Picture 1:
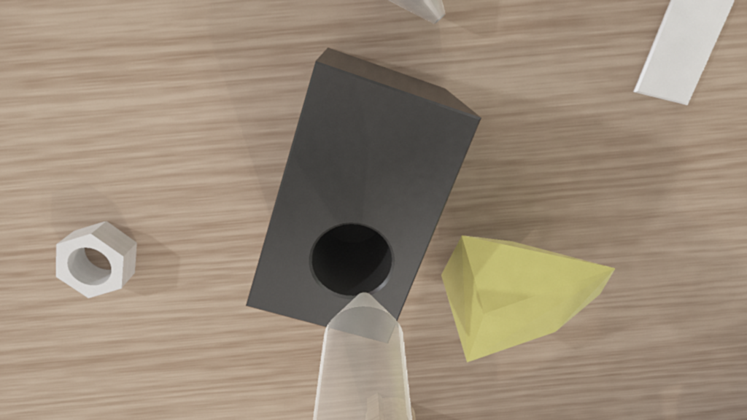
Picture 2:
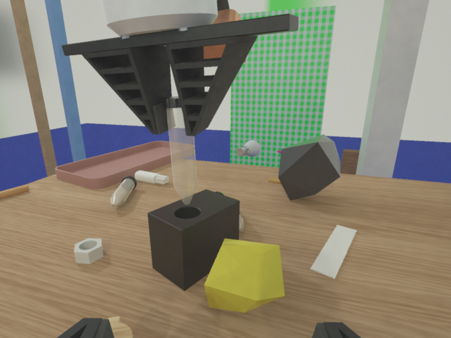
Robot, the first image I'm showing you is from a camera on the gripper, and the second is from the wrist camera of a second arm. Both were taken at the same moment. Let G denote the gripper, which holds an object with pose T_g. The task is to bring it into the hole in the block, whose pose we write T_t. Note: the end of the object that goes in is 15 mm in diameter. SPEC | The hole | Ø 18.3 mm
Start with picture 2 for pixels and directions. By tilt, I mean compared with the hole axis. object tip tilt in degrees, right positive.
2
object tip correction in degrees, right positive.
-2
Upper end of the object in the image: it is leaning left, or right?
left
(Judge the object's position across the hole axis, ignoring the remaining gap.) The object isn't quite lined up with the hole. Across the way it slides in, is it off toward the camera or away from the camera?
toward
